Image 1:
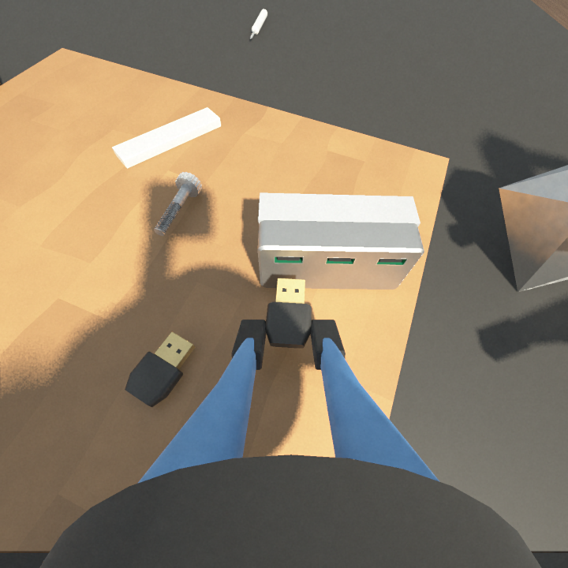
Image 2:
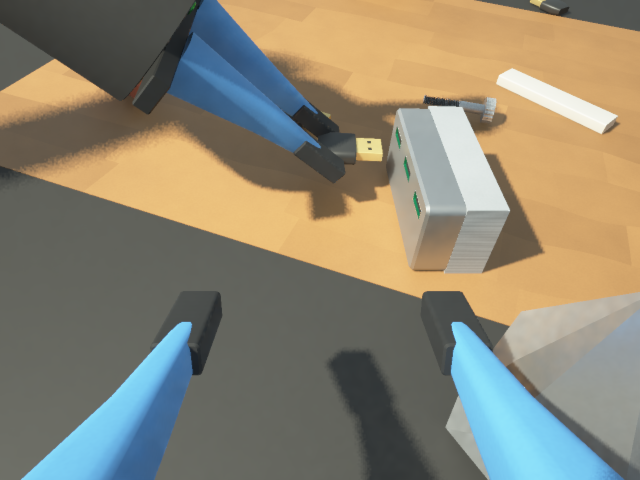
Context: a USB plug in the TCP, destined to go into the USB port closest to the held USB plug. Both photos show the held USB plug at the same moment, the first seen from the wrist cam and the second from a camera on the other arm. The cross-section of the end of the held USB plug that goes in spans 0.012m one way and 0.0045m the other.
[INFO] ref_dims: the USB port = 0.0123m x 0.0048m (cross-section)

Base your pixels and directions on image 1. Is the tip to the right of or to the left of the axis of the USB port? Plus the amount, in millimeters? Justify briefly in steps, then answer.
Tip at (291, 281), USB port at (288, 260)
Gap along the axis ≈ 7.2 mm
Pushed straight in, it lands at (291, 267)
Its miss has a component of 2.4 px to the right
Scale that way ≈ 2.25 px/mm
Offset = 2.4 / 2.25 = 1.1 mm
Answer: 1.1 mm right

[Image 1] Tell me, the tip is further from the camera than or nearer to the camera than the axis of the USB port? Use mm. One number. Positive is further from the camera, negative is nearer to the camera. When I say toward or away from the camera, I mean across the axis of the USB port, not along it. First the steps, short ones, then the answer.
Image 1: tip at (291, 281), USB port at (288, 260)
Image 2: tip at (381, 150), USB port at (398, 137)
Let g be the gap along the axis, d the offset away from image 1's camera, and s the offset to the right in image 1
s ≈ 1.1 mm
In image 1 it looks 9.3 mm out along the axis: 0.83 g + 0.55 d = 9.3
In image 2 it looks 5.7 mm across the axis (down is positive): 0.85 d + 0.52 s = 5.7
Solving: g = 7.2 mm, d = 6.0 mm
Answer: 6.0

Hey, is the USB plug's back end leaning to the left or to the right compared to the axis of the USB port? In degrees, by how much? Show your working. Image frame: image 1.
Tip at (291, 281)
20 mm back along its center line: (288, 323)
If it were straight, that would be at (291, 323)
The difference has a component of 3.3 px to the left
At about 2.43 px/mm, that's 3.3 / 2.43 = 1.4 mm
Its back end leans asin(1.4 / 20) = 4° that way, so its tip points to the right
Answer: 4 degrees left
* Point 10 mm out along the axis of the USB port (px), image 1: (288, 279)
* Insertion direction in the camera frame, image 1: [0.00, -0.88, 0.47]
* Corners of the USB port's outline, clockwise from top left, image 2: (397, 125), (401, 141), (399, 150), (395, 134)
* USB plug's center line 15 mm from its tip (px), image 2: (348, 148)
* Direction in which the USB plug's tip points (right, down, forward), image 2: [1.00, 0.04, 0.02]
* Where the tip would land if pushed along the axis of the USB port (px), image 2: (396, 150)
